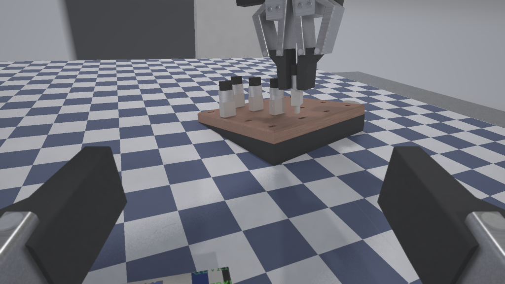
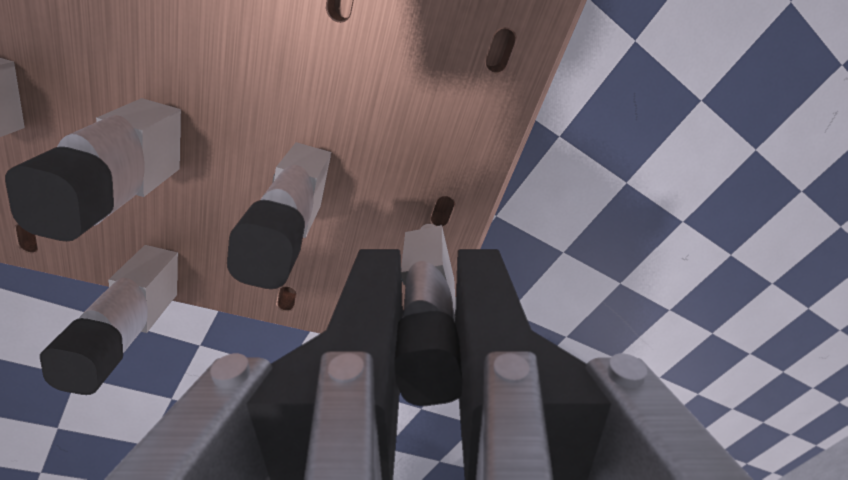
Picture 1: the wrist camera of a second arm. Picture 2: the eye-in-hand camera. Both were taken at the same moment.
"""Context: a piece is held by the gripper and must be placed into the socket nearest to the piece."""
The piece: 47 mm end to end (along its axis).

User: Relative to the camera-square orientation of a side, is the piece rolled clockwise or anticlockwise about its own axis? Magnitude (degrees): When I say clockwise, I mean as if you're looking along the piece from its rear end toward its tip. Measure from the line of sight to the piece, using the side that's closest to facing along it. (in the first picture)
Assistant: Unclear from this view: somewhere between 46° clockwise and 7° anticlockwise. A closer look or another angle would help.

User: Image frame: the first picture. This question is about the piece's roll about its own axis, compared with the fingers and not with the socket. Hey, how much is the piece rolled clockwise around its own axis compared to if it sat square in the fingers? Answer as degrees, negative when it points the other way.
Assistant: -12

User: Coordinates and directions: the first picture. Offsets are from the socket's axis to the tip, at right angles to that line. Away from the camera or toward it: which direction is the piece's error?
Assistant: Toward the camera.

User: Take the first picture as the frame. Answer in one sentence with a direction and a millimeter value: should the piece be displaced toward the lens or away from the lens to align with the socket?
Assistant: It should be displaced 2.7 mm away from the lens.

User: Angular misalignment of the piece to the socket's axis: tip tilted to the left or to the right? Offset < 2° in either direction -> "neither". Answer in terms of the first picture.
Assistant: neither

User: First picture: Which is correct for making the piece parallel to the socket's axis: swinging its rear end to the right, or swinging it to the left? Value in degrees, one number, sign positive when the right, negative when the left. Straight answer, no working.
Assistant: +1

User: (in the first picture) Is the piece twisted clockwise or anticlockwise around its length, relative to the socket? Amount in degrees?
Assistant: Anticlockwise, 29°

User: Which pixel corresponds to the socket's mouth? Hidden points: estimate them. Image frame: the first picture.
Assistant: (301, 117)

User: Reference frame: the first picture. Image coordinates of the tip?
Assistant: (297, 112)

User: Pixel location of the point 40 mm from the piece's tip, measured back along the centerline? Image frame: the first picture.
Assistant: (296, 71)

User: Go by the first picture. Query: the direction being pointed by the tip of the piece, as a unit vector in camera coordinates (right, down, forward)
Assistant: [0.06, 0.95, 0.30]

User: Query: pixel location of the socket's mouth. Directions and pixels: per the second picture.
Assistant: (442, 212)

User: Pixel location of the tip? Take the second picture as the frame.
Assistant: (430, 237)

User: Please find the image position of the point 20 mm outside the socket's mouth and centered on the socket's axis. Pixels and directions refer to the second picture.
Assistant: (444, 252)

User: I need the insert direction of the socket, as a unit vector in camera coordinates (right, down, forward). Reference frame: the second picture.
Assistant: [0.00, -0.51, 0.86]

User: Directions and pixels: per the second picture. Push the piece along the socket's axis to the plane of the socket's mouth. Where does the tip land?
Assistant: (430, 226)

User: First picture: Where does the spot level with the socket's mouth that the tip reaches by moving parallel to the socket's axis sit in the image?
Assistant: (297, 118)
